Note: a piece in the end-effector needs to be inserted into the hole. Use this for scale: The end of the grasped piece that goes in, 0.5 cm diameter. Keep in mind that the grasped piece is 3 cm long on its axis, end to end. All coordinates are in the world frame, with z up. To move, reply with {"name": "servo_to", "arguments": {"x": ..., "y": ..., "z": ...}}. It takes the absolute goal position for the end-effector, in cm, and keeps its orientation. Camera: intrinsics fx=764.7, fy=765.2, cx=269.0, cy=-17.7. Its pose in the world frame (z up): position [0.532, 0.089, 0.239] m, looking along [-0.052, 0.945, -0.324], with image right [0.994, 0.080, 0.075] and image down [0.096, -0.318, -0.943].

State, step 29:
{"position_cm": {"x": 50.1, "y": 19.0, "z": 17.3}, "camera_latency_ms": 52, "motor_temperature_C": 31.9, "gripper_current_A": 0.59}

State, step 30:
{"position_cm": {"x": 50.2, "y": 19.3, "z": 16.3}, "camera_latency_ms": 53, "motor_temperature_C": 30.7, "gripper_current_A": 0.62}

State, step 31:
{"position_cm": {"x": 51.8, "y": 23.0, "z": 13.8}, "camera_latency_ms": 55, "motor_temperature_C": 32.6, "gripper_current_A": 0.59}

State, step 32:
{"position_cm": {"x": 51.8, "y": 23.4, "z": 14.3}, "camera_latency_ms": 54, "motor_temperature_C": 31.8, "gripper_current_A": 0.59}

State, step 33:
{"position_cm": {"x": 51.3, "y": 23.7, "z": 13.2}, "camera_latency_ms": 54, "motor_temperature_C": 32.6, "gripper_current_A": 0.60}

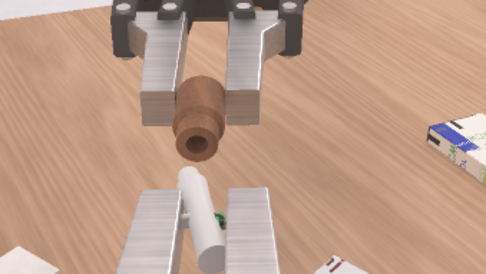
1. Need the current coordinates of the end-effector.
{"x": 51.3, "y": 23.7, "z": 13.2}
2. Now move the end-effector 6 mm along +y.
{"name": "servo_to", "arguments": {"x": 51.3, "y": 24.3, "z": 13.2}}
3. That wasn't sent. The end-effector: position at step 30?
{"x": 50.2, "y": 19.3, "z": 16.3}
